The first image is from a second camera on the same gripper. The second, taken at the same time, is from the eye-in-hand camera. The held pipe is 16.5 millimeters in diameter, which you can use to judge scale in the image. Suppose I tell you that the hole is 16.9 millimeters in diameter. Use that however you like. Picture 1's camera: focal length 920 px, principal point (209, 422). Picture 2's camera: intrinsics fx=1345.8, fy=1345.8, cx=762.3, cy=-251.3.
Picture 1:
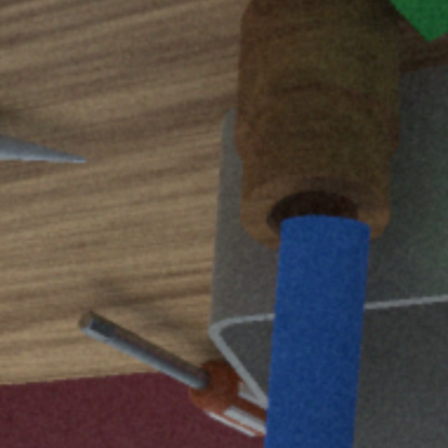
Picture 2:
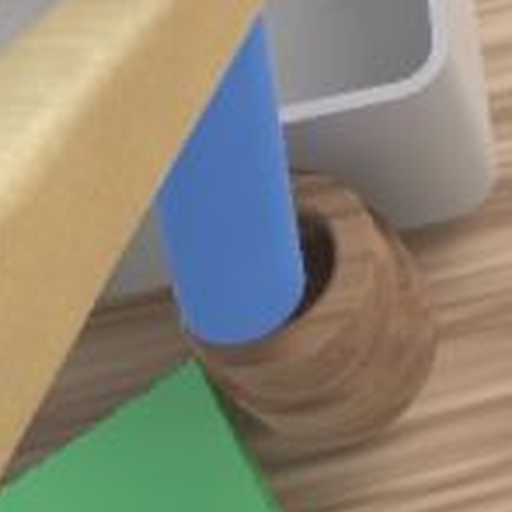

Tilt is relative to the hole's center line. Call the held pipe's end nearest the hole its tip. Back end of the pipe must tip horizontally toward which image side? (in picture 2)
Left
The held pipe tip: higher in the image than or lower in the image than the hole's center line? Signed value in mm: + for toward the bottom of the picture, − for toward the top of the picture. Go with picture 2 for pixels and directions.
5
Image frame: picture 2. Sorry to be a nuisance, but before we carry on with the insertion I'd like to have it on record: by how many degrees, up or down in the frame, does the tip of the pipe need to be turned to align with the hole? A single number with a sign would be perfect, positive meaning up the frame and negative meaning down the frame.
+20°
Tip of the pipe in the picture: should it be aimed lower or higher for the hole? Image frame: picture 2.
higher
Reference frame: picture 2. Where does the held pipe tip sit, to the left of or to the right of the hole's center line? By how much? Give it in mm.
left, 2 mm
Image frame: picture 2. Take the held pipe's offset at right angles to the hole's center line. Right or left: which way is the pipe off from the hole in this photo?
It's off to the left.
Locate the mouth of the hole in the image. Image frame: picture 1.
(314, 219)
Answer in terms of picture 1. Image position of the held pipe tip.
(325, 226)
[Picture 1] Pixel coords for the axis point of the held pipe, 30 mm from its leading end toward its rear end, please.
(312, 386)
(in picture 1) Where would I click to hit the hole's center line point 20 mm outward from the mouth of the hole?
(312, 312)
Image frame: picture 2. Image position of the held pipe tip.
(243, 291)
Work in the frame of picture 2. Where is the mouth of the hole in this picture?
(274, 265)
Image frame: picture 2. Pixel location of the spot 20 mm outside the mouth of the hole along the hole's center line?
(235, 222)
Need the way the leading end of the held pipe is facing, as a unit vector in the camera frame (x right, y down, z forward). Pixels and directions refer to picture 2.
[-0.09, 0.84, 0.54]
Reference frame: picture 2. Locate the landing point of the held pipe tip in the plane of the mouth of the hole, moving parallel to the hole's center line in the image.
(252, 299)
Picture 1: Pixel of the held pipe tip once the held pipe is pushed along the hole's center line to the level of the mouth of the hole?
(326, 205)
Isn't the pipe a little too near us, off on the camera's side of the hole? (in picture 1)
Yes
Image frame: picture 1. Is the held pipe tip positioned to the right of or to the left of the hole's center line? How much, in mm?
right, 2 mm
